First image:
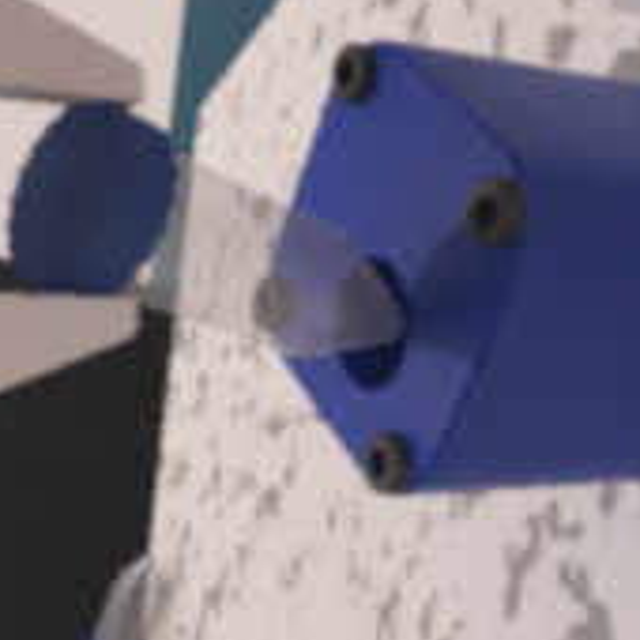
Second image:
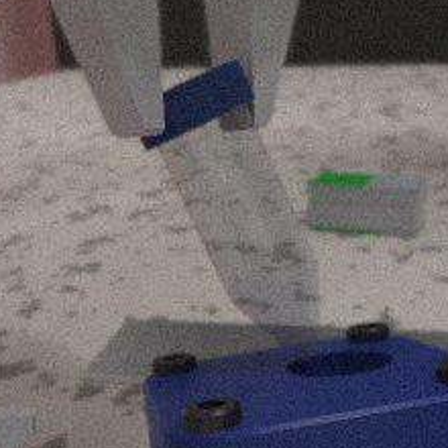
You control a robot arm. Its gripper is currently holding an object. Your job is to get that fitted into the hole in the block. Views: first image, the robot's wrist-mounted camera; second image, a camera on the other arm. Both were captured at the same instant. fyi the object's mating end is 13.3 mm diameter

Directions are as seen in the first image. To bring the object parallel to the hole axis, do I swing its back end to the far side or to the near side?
Far side

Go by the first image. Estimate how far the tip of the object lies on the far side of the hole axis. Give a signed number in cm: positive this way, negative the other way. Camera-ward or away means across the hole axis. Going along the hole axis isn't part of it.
-0.52

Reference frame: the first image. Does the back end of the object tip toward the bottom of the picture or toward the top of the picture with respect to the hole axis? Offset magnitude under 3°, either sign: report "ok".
Up

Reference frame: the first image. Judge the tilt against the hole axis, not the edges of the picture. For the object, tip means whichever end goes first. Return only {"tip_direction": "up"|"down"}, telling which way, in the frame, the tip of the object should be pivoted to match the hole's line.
{"tip_direction": "up"}

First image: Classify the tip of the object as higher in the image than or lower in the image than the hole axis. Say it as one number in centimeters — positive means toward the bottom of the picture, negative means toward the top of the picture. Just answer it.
0.02
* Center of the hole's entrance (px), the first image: [370, 323]
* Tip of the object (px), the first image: [392, 325]
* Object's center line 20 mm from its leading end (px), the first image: [251, 267]
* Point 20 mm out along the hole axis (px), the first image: [205, 319]
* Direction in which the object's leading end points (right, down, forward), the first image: [0.67, 0.28, 0.69]
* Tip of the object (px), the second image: [309, 355]
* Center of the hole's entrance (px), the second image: [338, 363]
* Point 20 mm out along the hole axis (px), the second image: [321, 218]
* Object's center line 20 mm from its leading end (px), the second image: [249, 229]
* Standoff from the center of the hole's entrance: 0.07 cm
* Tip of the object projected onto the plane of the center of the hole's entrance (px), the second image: [309, 360]
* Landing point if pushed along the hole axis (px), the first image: [398, 325]

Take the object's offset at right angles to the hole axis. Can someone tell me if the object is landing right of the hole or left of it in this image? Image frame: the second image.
It's landing left of it.
